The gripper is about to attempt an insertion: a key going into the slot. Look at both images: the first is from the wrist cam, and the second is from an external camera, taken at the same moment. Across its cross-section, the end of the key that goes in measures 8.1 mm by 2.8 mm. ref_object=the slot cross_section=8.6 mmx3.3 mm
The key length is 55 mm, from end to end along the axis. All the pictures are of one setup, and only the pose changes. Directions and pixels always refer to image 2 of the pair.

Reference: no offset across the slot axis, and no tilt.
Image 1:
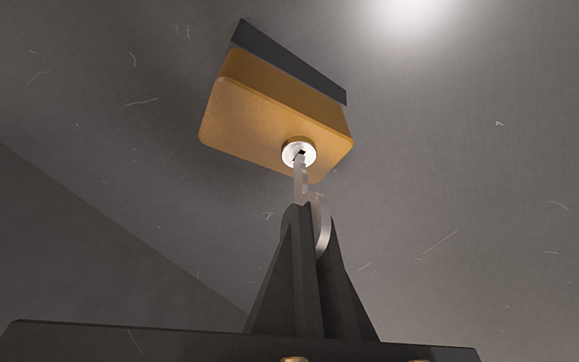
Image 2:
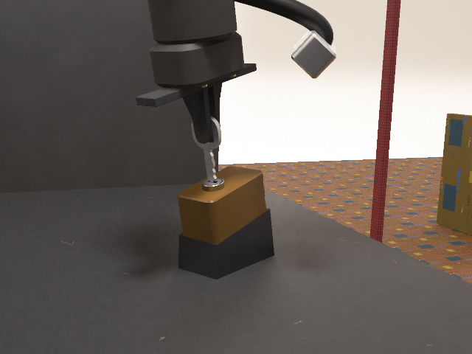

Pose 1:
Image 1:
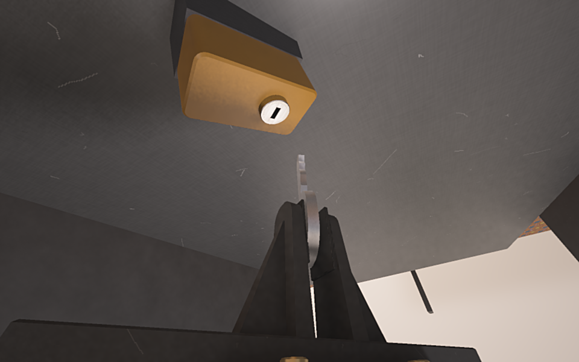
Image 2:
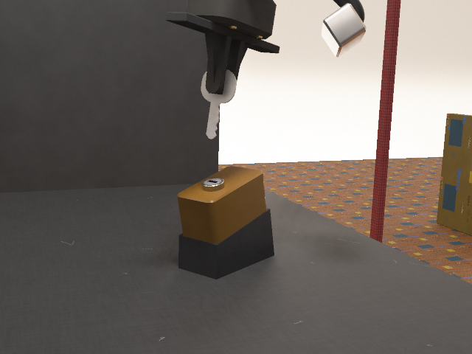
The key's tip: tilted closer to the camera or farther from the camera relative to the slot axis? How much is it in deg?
Closer, 14°
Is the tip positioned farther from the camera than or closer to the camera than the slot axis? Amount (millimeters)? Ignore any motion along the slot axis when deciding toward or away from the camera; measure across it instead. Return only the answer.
Closer, 3.1 mm
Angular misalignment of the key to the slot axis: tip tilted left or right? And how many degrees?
Left, 16°
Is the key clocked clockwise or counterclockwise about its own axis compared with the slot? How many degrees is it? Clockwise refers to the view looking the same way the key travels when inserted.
Counterclockwise, 23°
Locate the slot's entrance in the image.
(212, 181)

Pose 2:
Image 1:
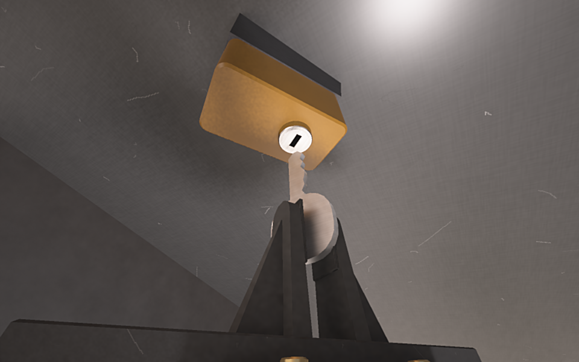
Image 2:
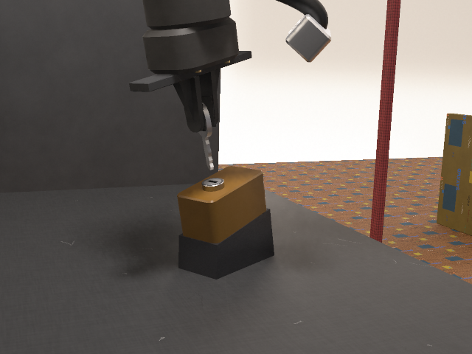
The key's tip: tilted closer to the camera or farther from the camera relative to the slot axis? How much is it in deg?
0°
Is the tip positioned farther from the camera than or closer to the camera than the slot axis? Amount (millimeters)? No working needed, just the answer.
0.0 mm
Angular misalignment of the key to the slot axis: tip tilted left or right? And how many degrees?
Right, 3°
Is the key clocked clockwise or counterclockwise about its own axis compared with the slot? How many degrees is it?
Clockwise, 28°
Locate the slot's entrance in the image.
(212, 181)

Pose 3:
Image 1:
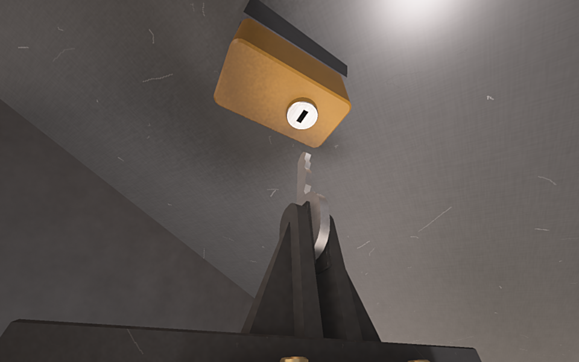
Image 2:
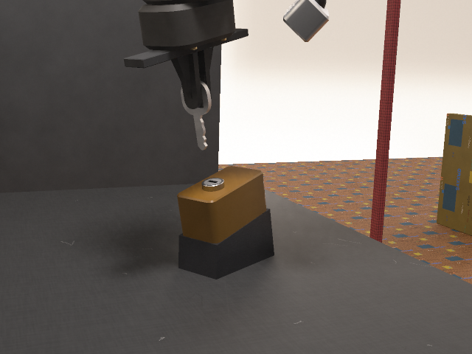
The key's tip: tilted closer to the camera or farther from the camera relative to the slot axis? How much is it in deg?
Closer, 3°
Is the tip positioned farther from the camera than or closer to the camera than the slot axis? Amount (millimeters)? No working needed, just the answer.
Farther, 0.6 mm
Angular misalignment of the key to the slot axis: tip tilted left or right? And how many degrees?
Right, 1°
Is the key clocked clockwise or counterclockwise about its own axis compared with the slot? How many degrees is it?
0°
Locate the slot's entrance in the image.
(212, 181)

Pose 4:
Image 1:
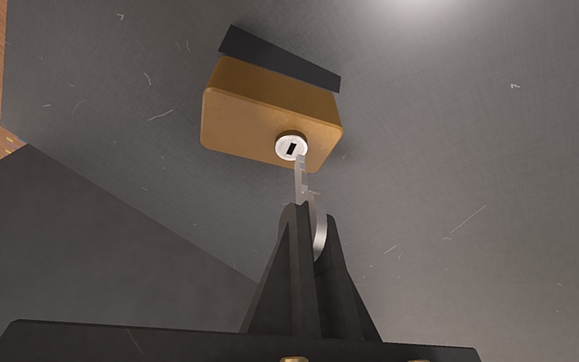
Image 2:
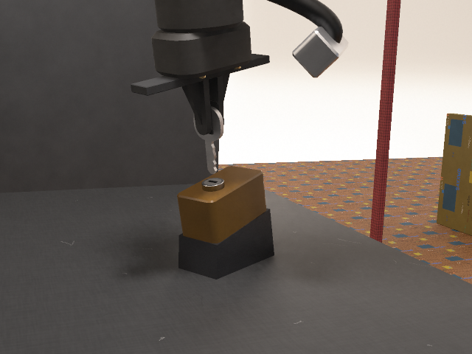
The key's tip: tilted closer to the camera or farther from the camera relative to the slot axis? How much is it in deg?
Farther, 2°
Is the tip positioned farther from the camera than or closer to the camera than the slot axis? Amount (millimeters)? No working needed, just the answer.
Closer, 4.7 mm
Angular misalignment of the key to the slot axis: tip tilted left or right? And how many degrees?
Left, 2°
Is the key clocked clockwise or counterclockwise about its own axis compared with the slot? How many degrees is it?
Clockwise, 1°
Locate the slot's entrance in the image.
(212, 181)

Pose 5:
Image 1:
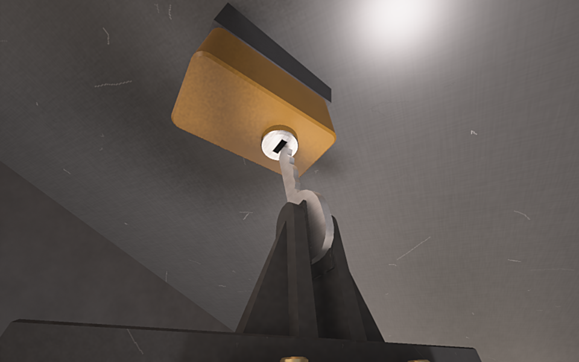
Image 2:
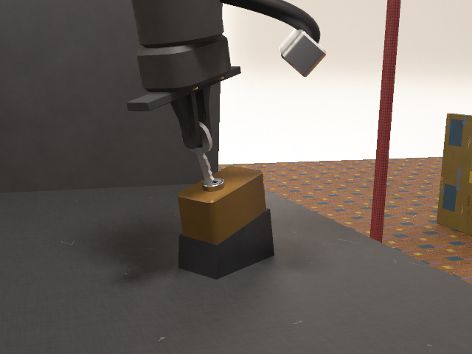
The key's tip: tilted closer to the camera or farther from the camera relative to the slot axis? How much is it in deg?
Farther, 7°
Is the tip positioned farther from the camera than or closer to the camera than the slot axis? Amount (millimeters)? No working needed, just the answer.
Closer, 2.1 mm
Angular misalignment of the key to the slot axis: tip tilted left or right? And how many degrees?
Right, 9°
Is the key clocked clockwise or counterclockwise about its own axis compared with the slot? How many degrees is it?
0°
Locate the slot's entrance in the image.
(212, 181)
